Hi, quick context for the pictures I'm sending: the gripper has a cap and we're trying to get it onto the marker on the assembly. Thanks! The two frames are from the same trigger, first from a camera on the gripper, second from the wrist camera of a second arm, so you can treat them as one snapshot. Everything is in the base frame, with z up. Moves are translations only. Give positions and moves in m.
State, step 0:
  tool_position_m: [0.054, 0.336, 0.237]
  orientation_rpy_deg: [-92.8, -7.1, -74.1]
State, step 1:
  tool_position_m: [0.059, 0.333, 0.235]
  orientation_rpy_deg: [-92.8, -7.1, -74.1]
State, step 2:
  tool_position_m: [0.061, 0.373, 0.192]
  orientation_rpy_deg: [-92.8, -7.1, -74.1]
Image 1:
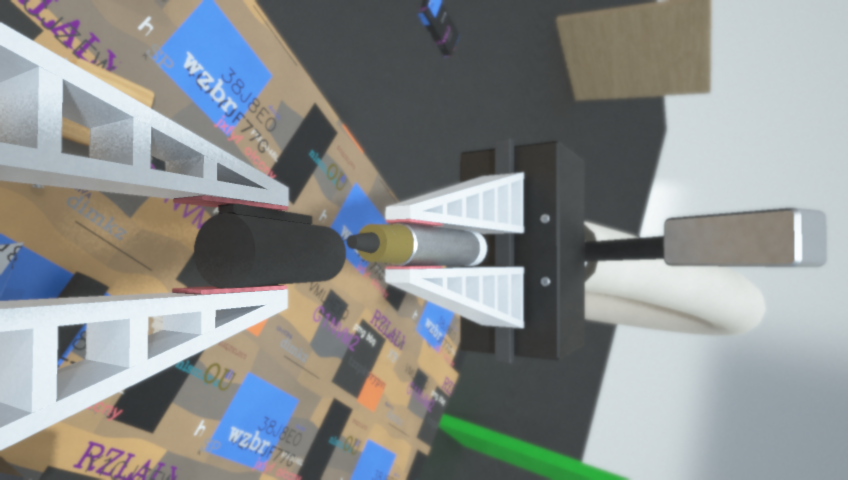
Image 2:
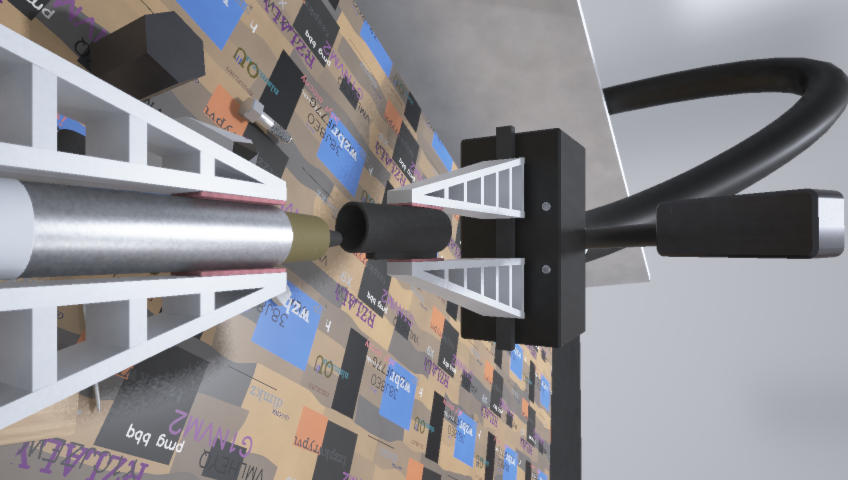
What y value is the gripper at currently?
0.373

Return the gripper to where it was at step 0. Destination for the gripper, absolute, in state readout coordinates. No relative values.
[0.054, 0.336, 0.237]

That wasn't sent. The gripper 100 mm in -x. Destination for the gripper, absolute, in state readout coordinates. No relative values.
[-0.039, 0.373, 0.192]

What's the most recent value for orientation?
[-92.8, -7.1, -74.1]
